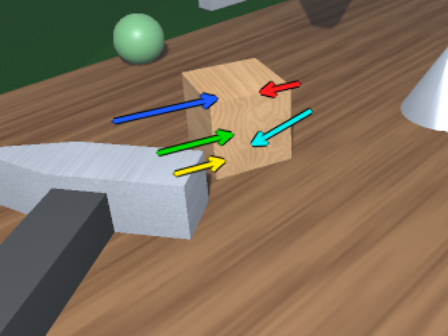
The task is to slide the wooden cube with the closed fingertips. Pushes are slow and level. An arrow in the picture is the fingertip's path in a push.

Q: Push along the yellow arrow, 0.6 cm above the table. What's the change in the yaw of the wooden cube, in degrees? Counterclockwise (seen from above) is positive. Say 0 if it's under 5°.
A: 31
